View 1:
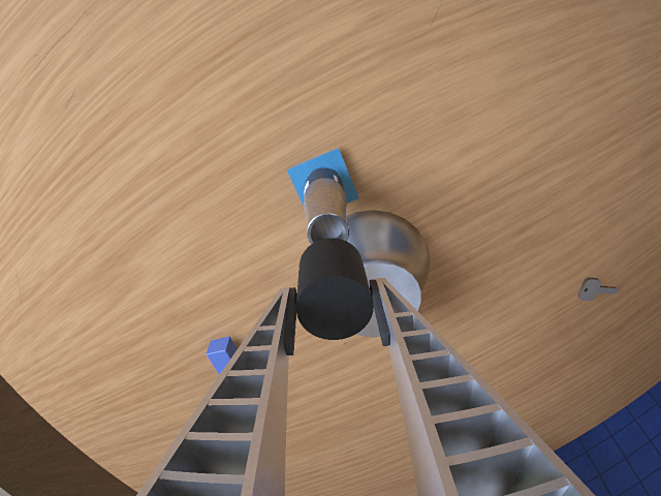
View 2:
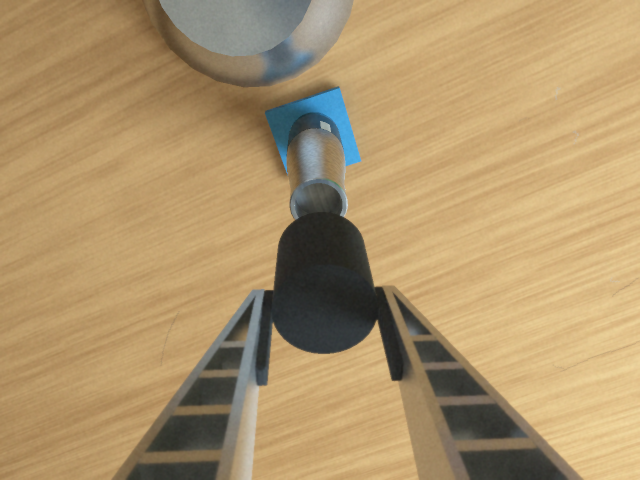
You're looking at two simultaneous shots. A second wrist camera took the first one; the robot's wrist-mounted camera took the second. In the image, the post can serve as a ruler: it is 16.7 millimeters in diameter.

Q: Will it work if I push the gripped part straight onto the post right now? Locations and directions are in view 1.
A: Yes. It's lined up and straight, so slide it straight on.
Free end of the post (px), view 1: (327, 233)
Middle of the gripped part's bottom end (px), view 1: (331, 266)
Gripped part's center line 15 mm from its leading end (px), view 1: (333, 291)
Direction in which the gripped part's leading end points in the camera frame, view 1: [-0.04, -0.42, 0.91]
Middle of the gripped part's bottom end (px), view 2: (321, 251)
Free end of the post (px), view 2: (318, 205)
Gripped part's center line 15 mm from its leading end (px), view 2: (323, 285)
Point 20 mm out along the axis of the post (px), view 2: (320, 236)
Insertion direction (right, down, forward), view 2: [-0.03, -0.45, 0.89]
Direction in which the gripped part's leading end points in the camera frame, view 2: [-0.03, -0.45, 0.89]
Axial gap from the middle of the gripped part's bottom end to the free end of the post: 28.0 mm
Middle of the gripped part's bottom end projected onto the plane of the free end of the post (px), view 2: (318, 205)
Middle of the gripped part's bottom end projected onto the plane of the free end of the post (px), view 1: (328, 233)
